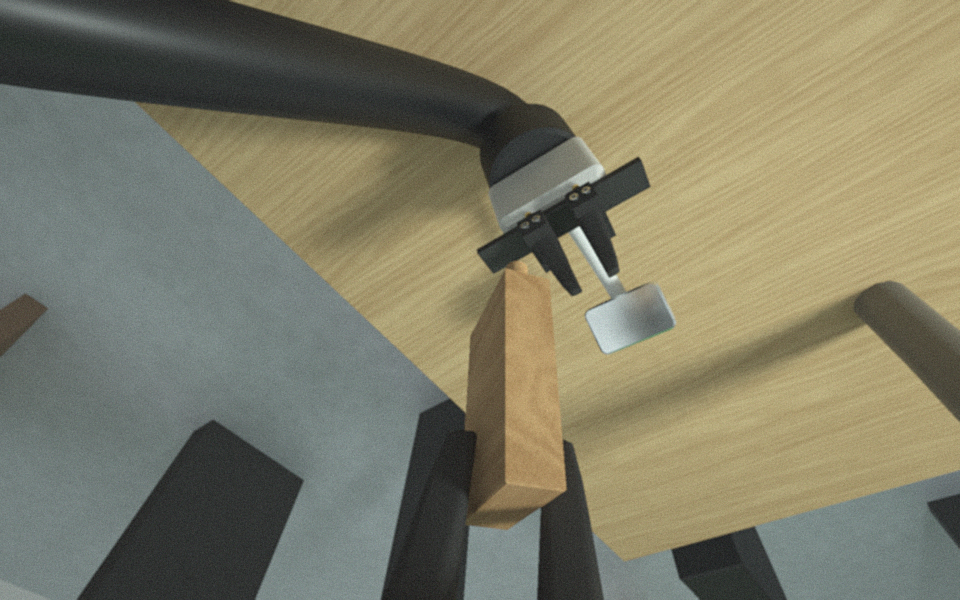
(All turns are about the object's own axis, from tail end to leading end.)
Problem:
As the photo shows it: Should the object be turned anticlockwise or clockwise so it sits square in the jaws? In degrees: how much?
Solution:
anticlockwise, 22°
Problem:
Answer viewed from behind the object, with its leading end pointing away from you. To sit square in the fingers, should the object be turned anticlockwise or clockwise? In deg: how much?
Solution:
anticlockwise, 22°
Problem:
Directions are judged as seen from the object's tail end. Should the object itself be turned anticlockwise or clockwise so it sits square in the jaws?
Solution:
anticlockwise
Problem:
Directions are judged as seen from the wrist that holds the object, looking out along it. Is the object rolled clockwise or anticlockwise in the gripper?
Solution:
clockwise
